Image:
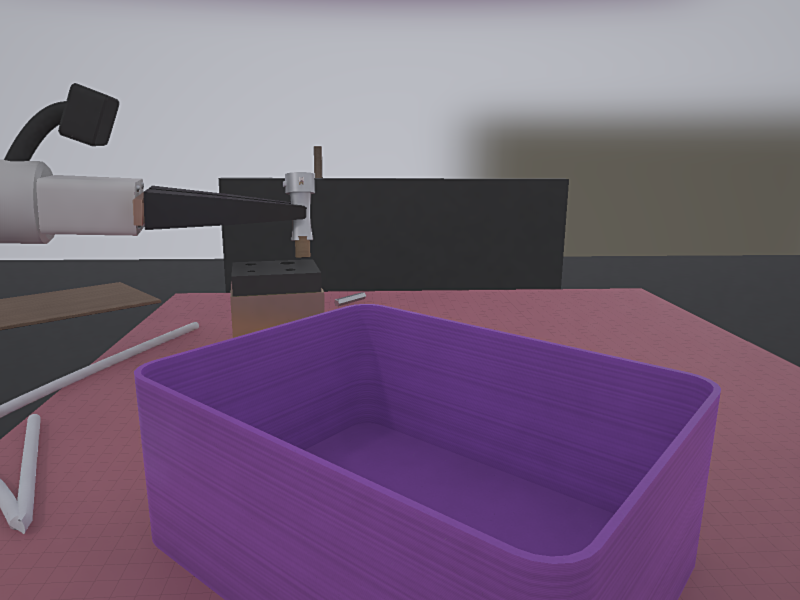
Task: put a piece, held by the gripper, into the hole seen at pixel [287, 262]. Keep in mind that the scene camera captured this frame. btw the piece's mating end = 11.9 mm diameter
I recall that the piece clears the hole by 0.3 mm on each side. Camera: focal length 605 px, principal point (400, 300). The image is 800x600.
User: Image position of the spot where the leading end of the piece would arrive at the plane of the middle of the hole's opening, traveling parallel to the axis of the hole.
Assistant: (303, 263)
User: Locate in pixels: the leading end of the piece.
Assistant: (303, 257)
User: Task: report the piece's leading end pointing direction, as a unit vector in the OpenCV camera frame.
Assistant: [0.03, 1.00, 0.06]
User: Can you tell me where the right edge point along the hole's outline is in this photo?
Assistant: (295, 262)
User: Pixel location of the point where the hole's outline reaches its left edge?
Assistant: (279, 263)
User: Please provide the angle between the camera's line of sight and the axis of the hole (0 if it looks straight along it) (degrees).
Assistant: 79
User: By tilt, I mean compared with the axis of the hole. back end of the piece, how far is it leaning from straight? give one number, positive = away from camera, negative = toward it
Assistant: +11°
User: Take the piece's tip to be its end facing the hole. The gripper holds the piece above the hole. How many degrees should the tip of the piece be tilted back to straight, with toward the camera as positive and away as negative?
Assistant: -11°
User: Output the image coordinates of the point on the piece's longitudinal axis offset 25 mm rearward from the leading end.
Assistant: (301, 226)
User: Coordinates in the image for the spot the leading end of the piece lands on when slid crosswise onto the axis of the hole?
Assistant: (287, 256)
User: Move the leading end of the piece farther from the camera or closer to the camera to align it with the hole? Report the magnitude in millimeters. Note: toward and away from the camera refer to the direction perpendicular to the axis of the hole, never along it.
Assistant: Hard to tell from this view: somewhere between 12.0 mm closer and 7.0 mm farther. A closer look or another angle would help.
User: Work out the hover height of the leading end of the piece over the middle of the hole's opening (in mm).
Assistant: 5.0
